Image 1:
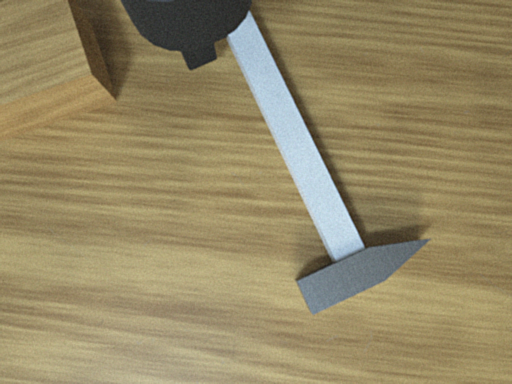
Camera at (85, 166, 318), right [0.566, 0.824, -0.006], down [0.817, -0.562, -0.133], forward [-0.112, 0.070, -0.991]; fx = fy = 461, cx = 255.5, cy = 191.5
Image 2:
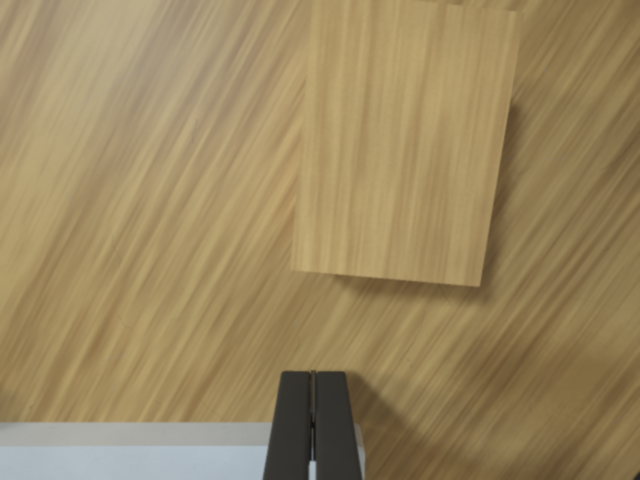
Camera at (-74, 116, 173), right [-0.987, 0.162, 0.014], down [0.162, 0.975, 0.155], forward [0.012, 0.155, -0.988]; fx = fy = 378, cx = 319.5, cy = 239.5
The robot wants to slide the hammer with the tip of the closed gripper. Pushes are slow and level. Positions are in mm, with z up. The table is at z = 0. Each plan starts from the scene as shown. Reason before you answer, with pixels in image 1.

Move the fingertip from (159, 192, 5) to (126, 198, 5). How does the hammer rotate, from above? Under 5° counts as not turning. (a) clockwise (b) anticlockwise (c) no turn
Center of mass: (343, 253)
Path: (354, 324) to (332, 277)
Looking along the push, its line passes 13 mm left of the center of mass.
Pushing on the left turns it clockwise.
Answer: a

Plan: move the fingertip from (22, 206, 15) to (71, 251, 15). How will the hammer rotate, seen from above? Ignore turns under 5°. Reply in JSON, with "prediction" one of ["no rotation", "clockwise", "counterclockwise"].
Center of mass: (343, 253)
Path: (255, 141) to (350, 163)
Looking along the push, its line passes 60 mm left of the center of mass.
Pushing on the left turns it clockwise.
Answer: {"prediction": "clockwise"}
